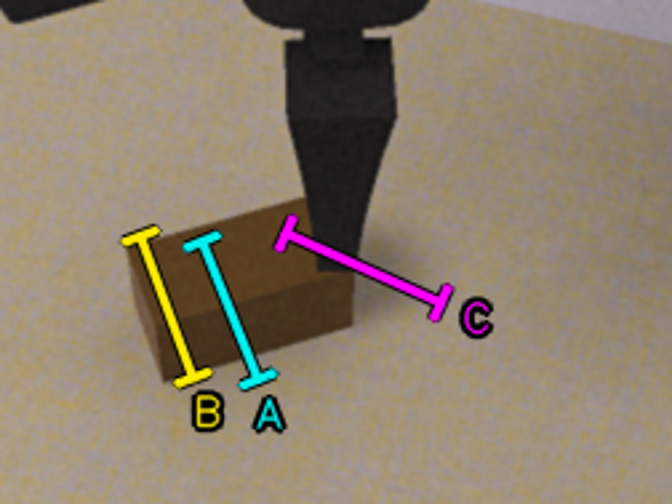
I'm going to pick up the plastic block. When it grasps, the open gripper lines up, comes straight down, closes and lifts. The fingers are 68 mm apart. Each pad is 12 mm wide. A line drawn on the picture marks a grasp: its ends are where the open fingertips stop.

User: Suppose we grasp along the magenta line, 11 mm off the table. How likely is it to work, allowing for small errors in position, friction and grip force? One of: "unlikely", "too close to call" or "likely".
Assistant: unlikely
